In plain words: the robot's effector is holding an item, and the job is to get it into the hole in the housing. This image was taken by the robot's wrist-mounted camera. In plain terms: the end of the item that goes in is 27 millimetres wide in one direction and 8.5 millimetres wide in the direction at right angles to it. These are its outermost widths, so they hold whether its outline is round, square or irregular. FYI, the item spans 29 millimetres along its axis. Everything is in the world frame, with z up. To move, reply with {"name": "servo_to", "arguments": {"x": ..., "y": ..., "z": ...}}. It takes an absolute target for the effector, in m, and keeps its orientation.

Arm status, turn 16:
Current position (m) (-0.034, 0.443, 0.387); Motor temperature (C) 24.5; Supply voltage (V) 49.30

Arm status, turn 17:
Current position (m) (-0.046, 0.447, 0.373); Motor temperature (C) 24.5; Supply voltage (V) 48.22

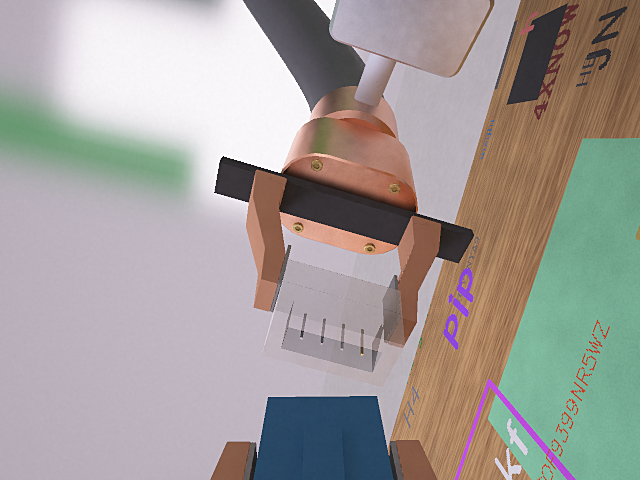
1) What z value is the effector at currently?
0.373 m
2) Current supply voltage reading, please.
48.22 V
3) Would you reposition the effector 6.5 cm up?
{"name": "servo_to", "arguments": {"x": -0.046, "y": 0.447, "z": 0.438}}
